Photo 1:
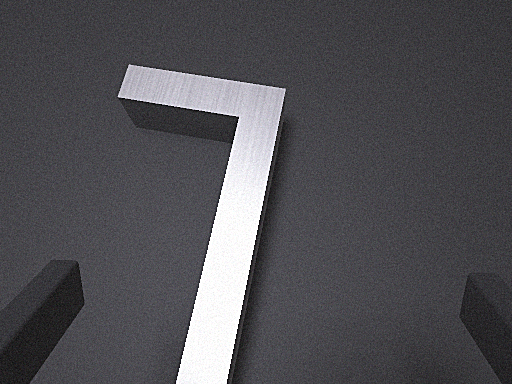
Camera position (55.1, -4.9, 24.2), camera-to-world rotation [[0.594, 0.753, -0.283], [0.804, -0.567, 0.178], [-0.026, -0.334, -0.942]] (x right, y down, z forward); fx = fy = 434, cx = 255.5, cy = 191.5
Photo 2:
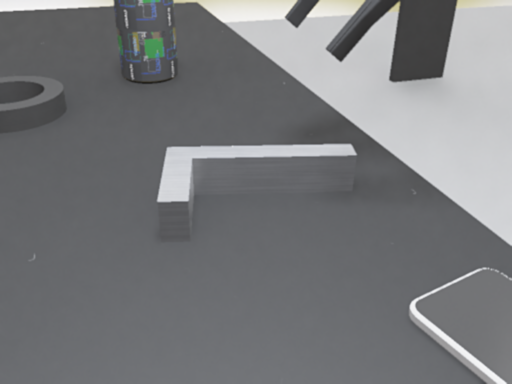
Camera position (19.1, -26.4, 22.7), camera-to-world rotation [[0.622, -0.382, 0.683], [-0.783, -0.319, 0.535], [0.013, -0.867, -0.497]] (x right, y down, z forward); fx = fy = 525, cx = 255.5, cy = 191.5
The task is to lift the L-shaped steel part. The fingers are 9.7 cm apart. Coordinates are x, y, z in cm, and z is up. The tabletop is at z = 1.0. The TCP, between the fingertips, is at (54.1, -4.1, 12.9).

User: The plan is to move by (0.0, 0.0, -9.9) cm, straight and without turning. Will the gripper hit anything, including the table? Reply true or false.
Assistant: false
